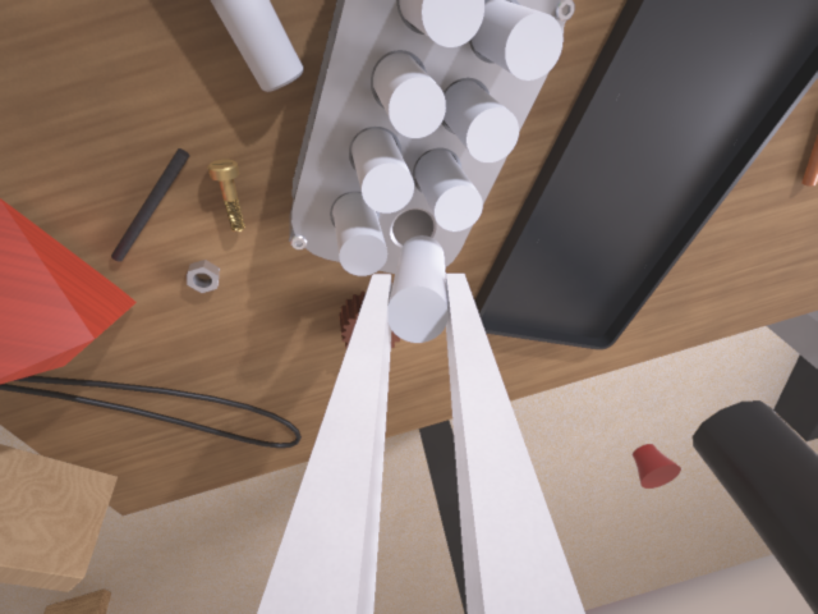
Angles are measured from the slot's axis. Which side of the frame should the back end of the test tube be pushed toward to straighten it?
Right
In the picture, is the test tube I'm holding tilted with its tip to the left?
No
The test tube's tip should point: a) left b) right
a
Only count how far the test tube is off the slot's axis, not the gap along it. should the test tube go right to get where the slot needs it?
yes
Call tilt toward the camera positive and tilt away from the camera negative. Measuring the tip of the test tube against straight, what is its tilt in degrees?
-20°
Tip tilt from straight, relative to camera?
20° away from the camera.
